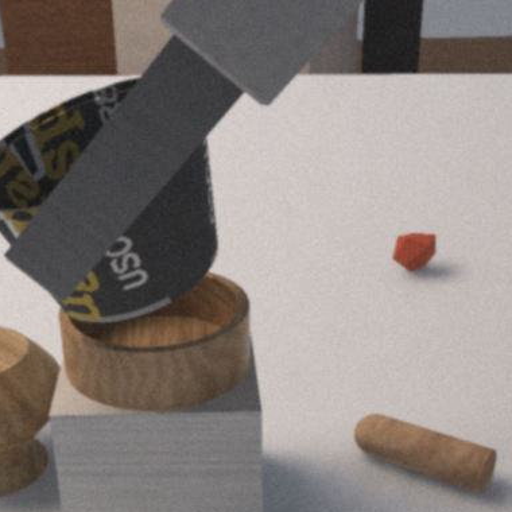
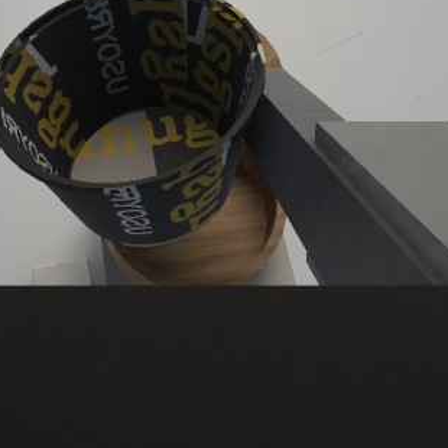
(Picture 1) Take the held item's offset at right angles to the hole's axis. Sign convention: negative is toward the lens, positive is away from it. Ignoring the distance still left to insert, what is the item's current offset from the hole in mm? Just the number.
-12

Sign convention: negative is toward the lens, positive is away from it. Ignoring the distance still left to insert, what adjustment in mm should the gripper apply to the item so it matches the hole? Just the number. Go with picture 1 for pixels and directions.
12

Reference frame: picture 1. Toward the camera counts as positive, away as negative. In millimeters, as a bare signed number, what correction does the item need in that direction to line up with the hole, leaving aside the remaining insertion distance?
-12

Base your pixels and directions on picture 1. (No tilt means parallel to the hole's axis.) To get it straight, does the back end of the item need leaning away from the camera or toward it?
Away from the camera

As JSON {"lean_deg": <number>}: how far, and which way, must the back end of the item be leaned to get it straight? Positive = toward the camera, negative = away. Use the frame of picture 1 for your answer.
{"lean_deg": -7}

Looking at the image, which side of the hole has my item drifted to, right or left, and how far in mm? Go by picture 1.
Left, 4 mm

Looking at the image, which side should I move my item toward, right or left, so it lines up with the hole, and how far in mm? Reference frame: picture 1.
Right, 4 mm

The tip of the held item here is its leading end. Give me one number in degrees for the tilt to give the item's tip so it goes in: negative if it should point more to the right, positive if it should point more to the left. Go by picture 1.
+16°

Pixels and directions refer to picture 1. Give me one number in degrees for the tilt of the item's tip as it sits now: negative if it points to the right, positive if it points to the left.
-16°

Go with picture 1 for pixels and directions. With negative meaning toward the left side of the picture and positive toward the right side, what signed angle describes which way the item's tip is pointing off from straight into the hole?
+16°
